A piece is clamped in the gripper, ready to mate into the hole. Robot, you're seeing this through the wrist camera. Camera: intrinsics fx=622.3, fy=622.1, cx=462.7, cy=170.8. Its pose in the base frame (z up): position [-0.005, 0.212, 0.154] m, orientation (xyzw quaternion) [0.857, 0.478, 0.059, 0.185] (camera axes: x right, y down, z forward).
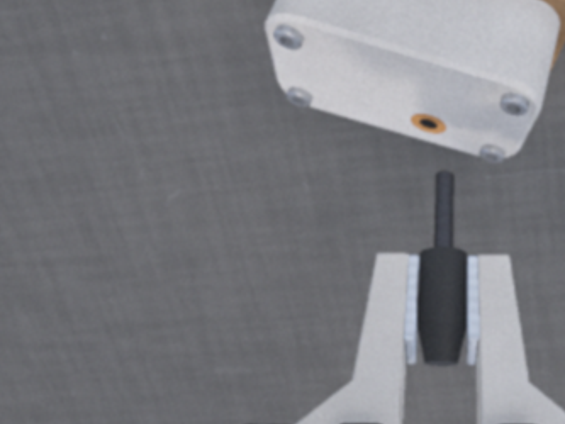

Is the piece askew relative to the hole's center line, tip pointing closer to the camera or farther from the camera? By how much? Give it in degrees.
2.5 deg farther

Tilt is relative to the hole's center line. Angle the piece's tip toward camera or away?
toward

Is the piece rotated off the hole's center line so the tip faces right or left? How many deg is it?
13.4 deg left

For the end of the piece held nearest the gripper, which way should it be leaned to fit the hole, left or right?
left

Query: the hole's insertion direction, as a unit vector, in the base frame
[-0.45, 0.51, -0.73]

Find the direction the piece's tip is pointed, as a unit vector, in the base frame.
[-0.59, 0.32, -0.74]

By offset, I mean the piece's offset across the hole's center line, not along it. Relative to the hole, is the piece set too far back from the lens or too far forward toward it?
Too far forward toward the lens, 2.0 mm.

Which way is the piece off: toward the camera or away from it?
Toward the camera, 2.0 mm.

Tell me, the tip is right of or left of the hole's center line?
Right

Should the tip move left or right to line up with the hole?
Left
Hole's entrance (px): [428, 123]
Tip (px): [445, 172]
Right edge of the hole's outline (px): [437, 126]
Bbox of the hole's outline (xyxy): [419, 118, 437, 128]
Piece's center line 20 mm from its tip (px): [443, 264]
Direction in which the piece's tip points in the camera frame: [0.01, -0.90, 0.43]
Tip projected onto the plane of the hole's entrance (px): [457, 128]
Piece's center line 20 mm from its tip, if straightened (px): [419, 261]
